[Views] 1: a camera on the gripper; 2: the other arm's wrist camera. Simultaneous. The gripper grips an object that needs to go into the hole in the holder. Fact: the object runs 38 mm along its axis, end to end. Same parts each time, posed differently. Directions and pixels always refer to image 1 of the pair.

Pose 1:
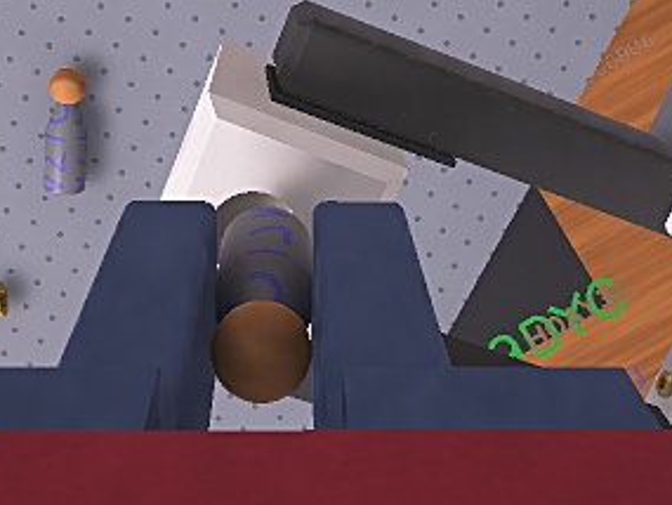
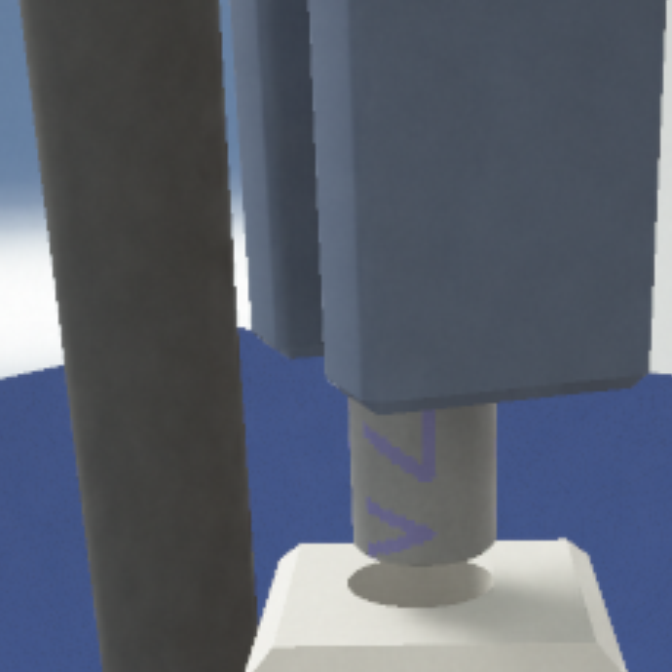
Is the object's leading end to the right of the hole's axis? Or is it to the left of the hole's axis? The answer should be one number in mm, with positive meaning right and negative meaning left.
2
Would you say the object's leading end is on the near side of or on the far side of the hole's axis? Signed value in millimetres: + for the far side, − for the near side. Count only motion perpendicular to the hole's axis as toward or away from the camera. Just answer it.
0
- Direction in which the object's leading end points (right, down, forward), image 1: [-0.03, -0.23, 0.97]

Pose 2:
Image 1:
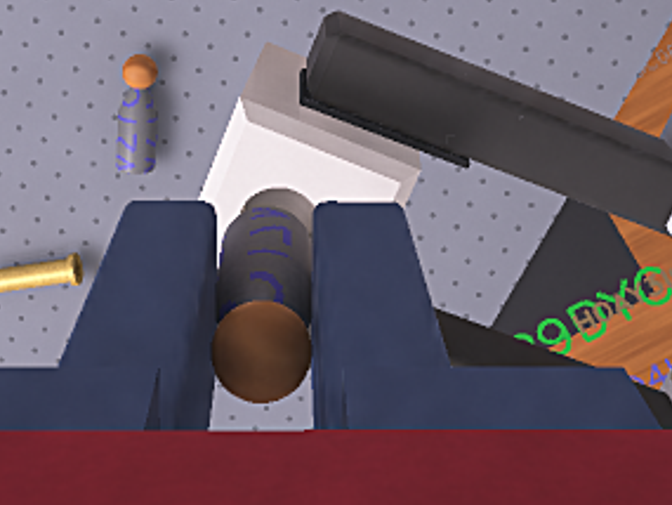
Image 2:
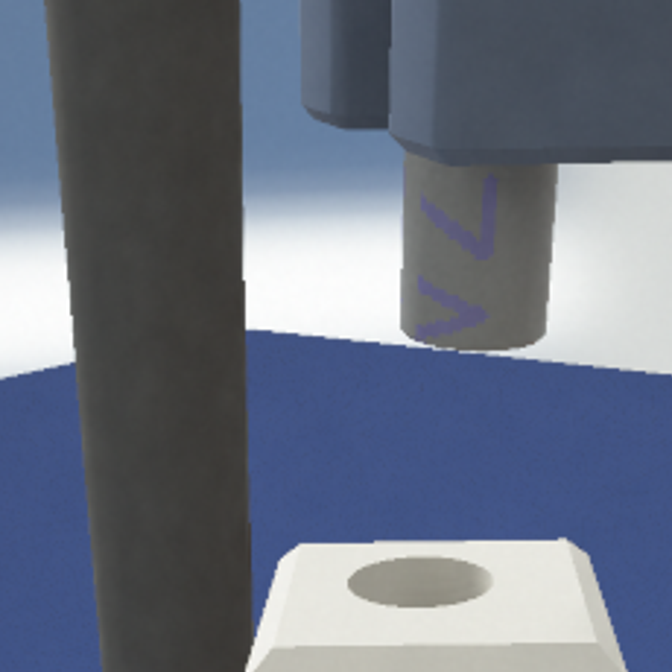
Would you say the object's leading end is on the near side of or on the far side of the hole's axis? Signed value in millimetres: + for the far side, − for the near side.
-5
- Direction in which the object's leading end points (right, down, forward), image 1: [-0.03, -0.23, 0.97]

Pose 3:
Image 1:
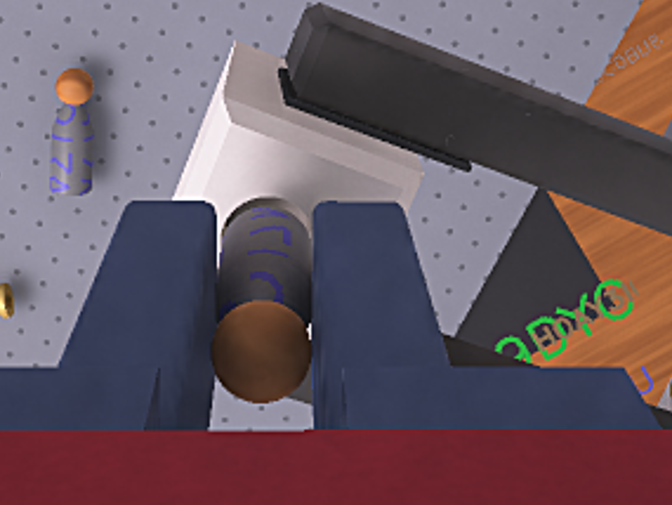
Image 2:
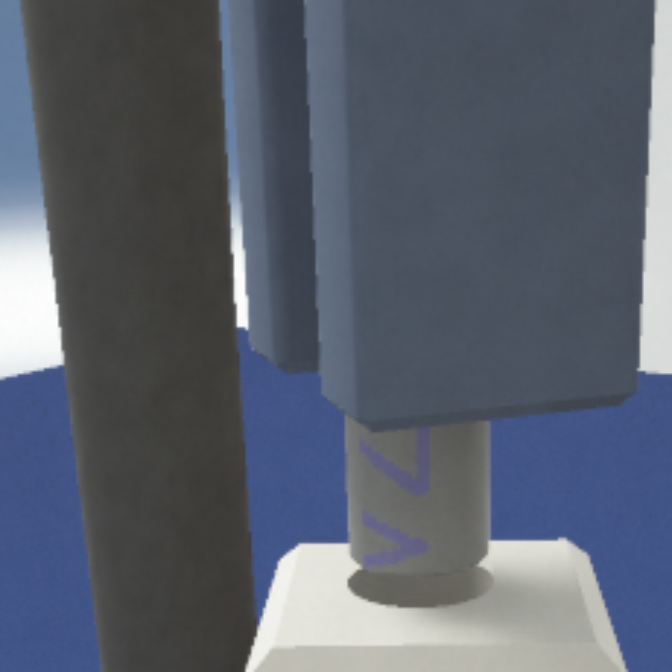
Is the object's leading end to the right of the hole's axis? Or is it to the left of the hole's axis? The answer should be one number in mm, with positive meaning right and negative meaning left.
0
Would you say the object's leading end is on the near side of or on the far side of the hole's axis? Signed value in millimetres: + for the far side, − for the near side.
0
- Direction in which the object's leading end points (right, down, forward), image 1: [-0.03, -0.23, 0.97]

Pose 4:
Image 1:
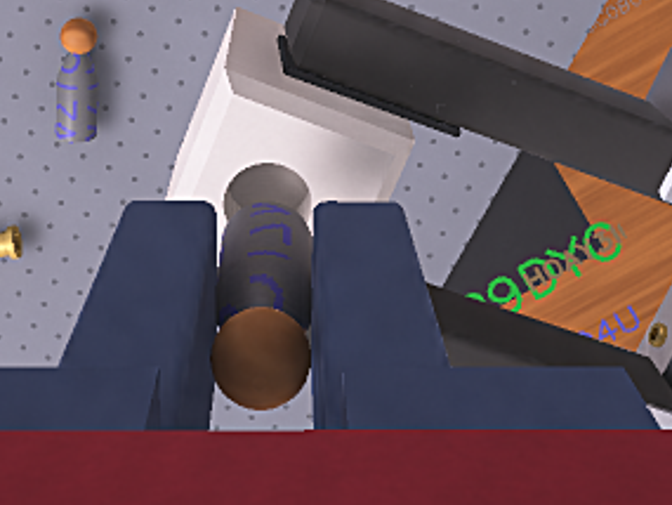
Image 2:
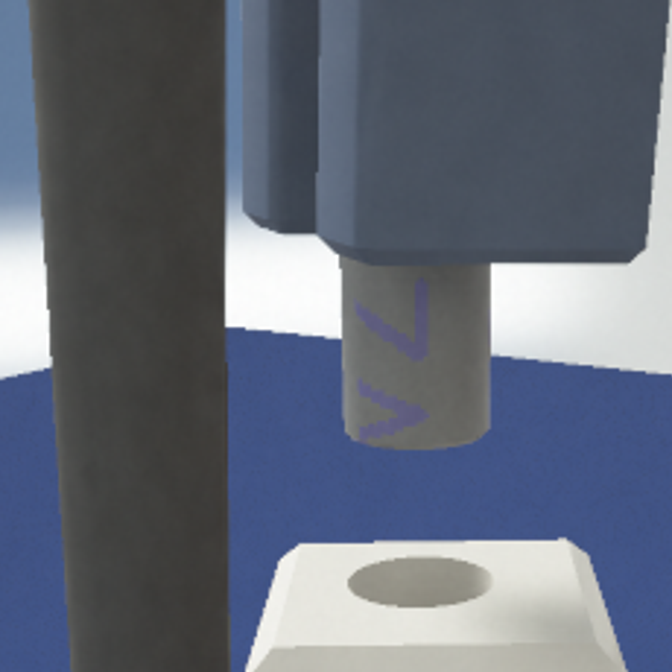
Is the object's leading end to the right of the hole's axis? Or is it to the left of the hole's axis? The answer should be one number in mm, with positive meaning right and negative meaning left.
0
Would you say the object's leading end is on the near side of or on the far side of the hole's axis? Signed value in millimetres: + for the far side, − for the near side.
0
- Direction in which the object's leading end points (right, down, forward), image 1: [-0.03, -0.28, 0.96]

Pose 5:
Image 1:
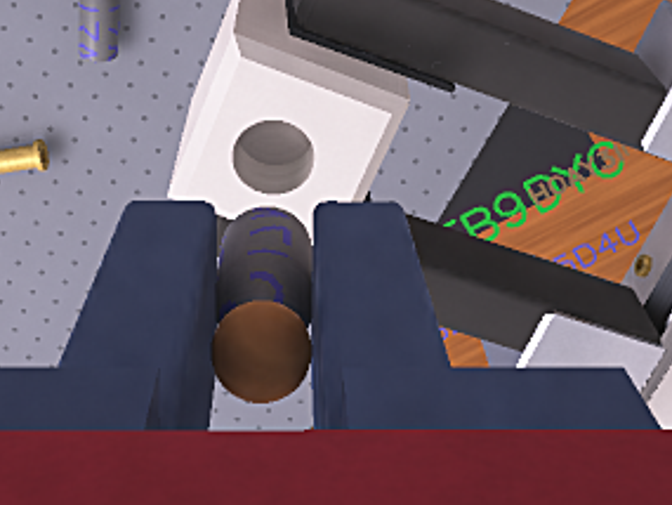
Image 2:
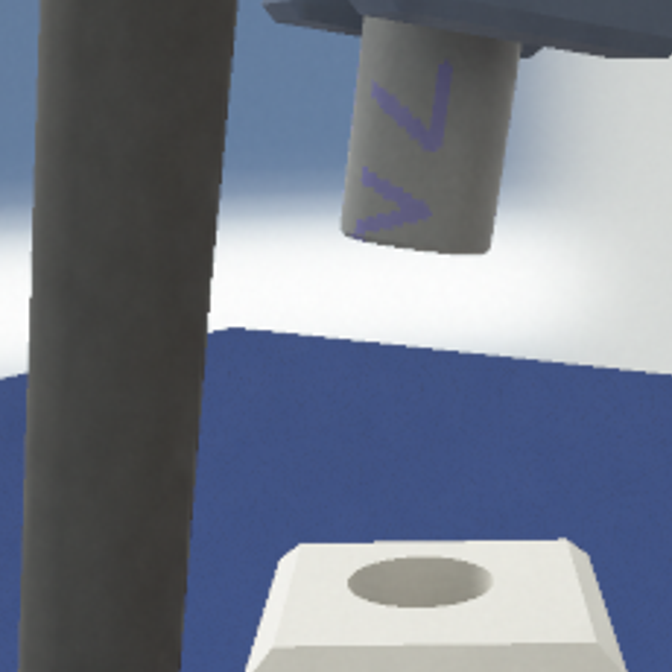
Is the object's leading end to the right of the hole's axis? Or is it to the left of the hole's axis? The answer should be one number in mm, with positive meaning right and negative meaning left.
0
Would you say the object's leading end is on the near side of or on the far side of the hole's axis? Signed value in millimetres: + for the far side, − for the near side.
0
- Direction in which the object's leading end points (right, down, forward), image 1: [-0.03, -0.23, 0.97]

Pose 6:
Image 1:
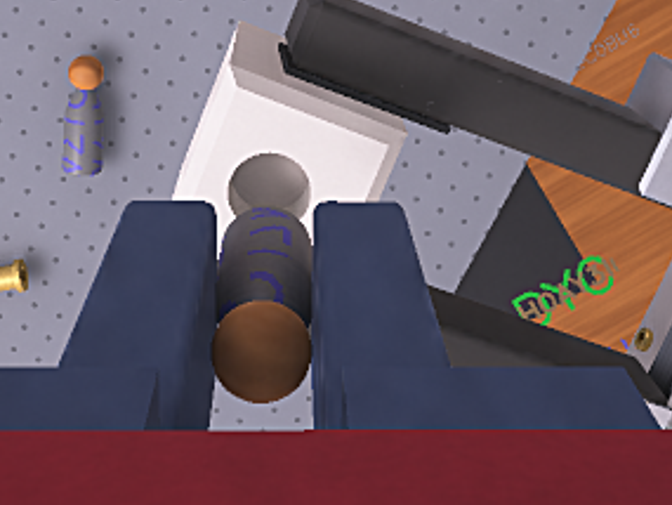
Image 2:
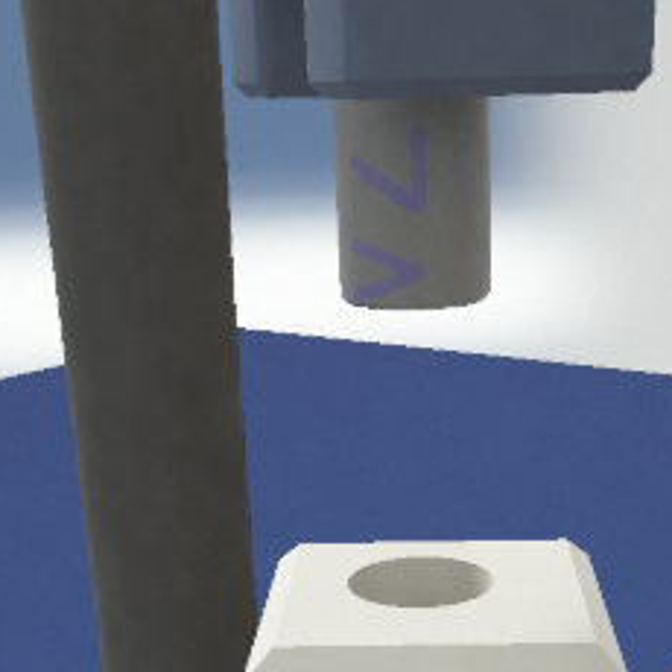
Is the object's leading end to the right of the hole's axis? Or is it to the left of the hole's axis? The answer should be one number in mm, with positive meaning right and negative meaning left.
0
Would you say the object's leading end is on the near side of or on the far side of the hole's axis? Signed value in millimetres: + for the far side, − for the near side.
0
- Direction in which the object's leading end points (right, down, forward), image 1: [-0.03, -0.23, 0.97]
